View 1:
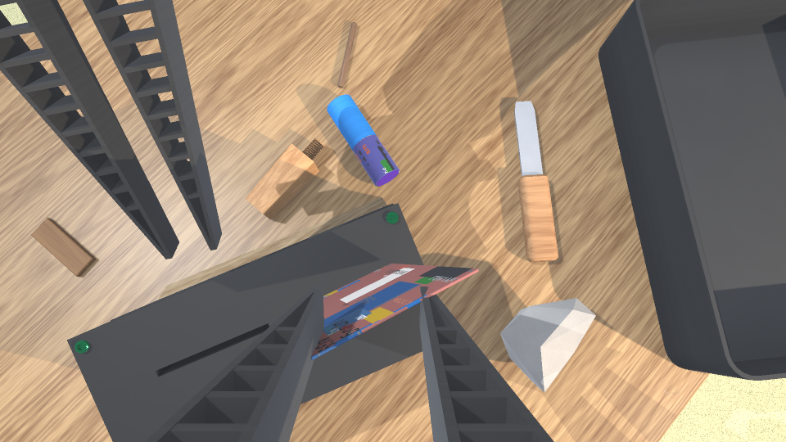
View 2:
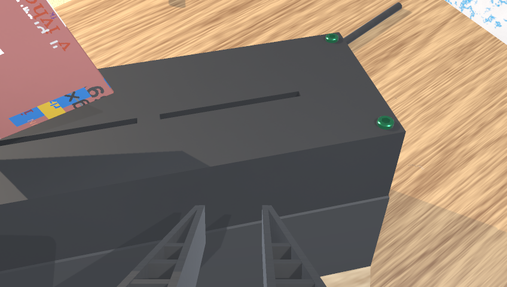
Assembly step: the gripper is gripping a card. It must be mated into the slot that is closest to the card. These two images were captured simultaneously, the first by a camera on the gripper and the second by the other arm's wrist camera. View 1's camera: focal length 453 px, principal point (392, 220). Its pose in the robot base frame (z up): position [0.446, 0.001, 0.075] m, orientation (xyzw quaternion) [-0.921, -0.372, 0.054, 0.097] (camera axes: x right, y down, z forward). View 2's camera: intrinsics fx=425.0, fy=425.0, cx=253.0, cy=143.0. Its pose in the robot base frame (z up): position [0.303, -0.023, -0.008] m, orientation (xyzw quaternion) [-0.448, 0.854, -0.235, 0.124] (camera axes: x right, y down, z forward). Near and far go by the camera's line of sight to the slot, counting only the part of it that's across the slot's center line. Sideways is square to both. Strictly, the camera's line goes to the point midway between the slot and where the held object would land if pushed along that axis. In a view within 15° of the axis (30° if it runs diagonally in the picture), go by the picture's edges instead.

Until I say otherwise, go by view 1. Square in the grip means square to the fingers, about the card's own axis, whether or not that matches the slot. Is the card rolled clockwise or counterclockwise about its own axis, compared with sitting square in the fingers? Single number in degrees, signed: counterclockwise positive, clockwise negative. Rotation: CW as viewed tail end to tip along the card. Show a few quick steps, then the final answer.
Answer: Across its tip, its midline runs from (287, 314) to (388, 265)
Square in the fingers, that would run from (282, 290) to (392, 287)
So it's rolled about 25° counterclockwise
So: 25
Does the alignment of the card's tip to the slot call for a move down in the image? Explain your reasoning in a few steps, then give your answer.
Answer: Tip at (339, 289), slot at (341, 296)
Gap along the axis ≈ 10.7 mm
Pushed straight in, it lands at (340, 285)
Its miss has a component of 10.5 px up in the image
Scale that way ≈ 2.07 px/mm
Offset = 10.5 / 2.07 = 5.1 mm
So: yes
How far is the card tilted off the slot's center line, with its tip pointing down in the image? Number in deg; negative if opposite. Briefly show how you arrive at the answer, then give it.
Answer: Tip at (339, 289)
50 mm back along its center line: (367, 299)
If it were straight, that would be at (333, 313)
The difference has a component of 12.3 px up in the image
At about 2.84 px/mm, that's 12.3 / 2.84 = 4.3 mm
Its tail end leans asin(4.3 / 50) = 5° that way, so its tip points down in the image
So: 5
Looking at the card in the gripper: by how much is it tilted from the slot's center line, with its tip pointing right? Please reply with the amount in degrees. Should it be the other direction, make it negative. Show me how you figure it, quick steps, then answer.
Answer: Tip at (339, 289)
50 mm back along its center line: (367, 299)
If it were straight, that would be at (333, 313)
The difference has a component of 34.4 px right
At about 2.86 px/mm, that's 34.4 / 2.86 = 12.0 mm
Its tail end leans asin(12.0 / 50) = 14° that way, so its tip points left
So: -14
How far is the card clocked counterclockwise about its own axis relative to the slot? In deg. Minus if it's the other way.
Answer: 1
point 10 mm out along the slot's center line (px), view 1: (340, 299)
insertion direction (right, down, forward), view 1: [-0.07, -0.02, 1.00]
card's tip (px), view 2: (44, 120)
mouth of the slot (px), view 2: (62, 132)
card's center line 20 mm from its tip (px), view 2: (4, 78)
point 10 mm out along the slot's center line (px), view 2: (52, 113)
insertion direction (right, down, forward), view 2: [0.05, 0.71, 0.70]
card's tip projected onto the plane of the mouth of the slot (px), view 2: (56, 142)
